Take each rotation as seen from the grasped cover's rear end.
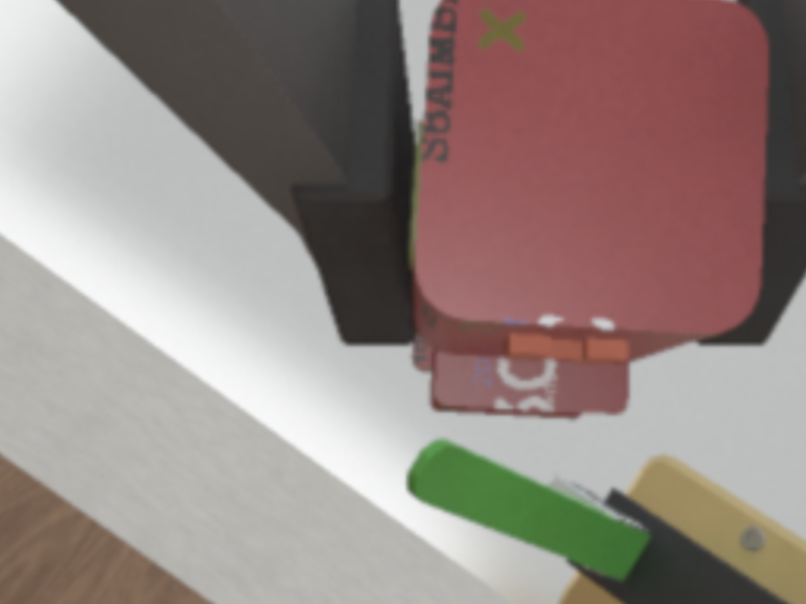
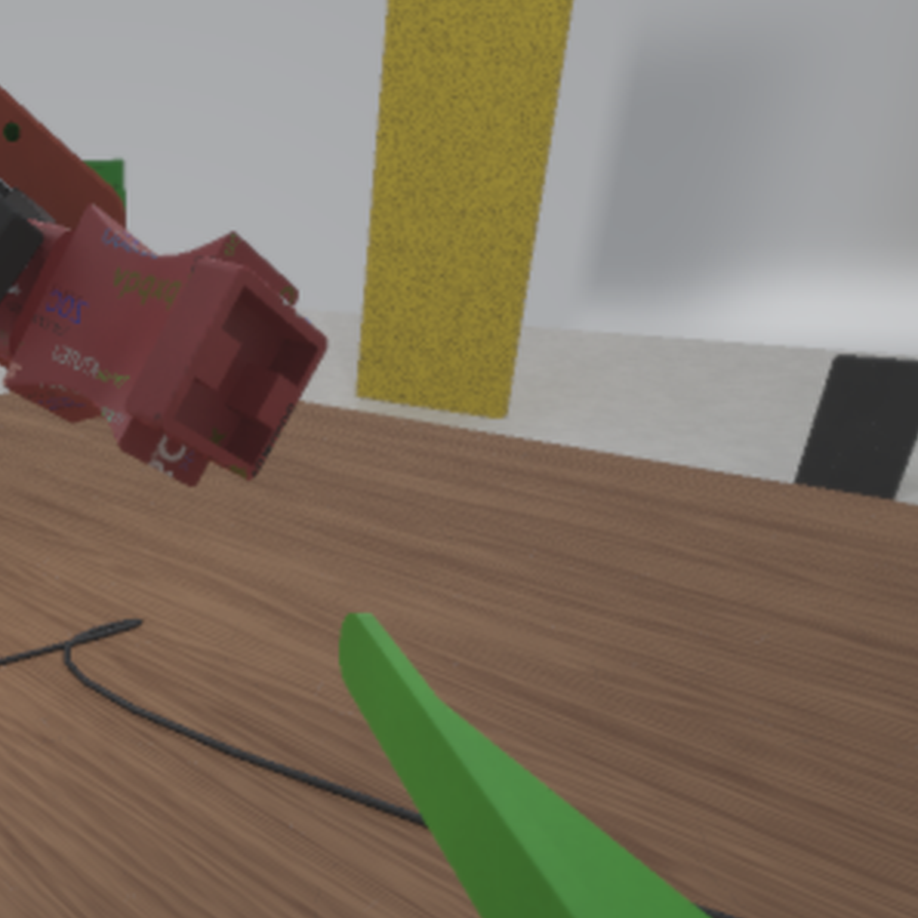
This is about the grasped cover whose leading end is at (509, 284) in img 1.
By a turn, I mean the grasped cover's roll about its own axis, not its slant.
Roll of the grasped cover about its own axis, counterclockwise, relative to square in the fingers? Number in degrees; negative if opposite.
-3
